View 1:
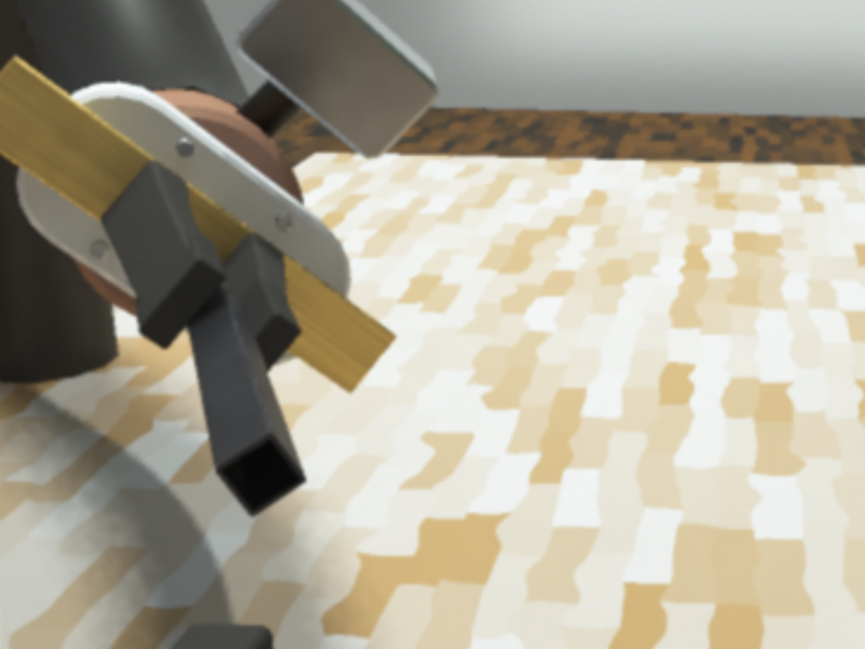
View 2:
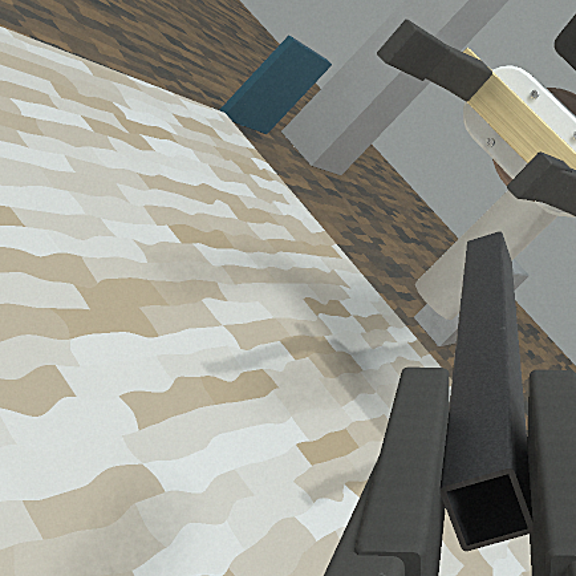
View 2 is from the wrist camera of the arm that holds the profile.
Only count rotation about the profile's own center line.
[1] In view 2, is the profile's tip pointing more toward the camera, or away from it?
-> away
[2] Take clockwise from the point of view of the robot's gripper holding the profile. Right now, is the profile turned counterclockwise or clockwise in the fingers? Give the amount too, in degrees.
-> counterclockwise, 19.0°
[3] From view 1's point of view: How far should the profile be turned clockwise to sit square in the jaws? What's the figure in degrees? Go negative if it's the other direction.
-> -19.0
